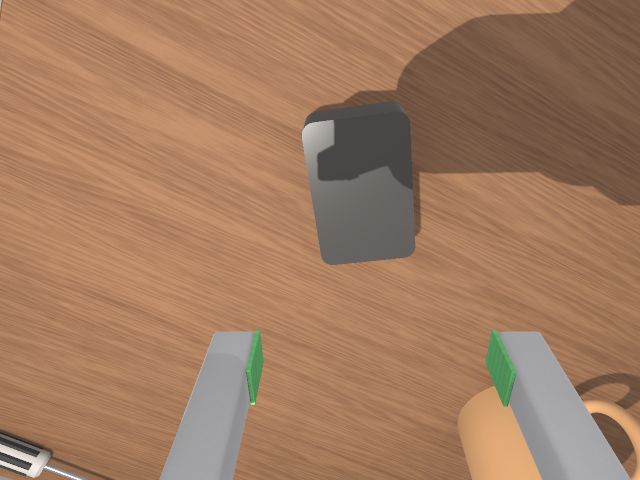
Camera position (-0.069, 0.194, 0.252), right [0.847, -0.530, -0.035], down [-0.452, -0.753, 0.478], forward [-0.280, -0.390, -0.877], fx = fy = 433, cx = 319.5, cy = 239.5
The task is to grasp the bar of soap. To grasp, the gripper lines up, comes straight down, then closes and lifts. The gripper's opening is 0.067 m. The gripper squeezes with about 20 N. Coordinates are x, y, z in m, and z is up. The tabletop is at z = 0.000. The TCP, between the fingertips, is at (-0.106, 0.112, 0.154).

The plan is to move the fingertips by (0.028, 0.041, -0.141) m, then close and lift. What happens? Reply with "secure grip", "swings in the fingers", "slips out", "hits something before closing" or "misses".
misses
